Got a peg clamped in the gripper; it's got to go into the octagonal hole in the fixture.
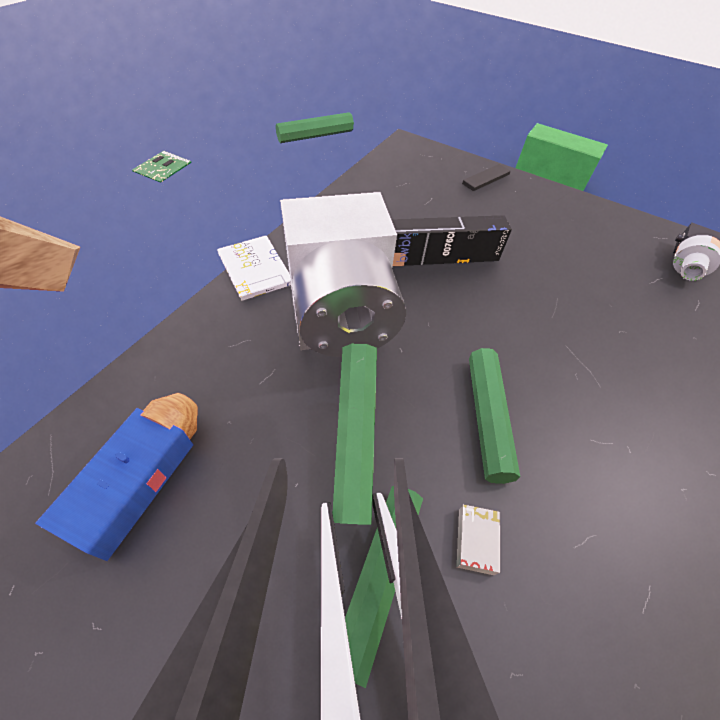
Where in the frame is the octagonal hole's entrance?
[356, 319]

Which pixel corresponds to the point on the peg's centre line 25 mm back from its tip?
[358, 394]

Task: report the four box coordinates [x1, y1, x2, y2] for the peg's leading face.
[342, 343, 376, 355]

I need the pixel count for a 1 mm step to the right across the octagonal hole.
1.8

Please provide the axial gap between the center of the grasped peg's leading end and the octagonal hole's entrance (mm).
15.7

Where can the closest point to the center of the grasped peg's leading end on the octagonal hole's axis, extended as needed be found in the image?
[361, 341]

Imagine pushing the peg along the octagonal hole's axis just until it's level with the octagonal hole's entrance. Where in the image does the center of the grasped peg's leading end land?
[354, 328]

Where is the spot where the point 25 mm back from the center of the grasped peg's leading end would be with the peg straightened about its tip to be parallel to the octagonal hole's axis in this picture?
[369, 388]

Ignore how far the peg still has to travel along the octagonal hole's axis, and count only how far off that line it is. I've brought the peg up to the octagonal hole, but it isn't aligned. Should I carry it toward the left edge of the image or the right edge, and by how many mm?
The right edge, 2.1 mm

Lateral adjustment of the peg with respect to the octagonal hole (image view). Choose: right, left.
Right

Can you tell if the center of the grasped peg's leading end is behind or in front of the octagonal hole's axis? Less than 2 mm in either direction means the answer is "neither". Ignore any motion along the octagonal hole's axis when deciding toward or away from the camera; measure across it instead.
Behind

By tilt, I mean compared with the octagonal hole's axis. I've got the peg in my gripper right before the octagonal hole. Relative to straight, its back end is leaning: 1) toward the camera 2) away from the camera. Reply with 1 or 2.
2

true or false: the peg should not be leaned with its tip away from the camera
false

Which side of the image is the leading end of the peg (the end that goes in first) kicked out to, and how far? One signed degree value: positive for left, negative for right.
-16°

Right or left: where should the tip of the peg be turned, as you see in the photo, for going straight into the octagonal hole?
left
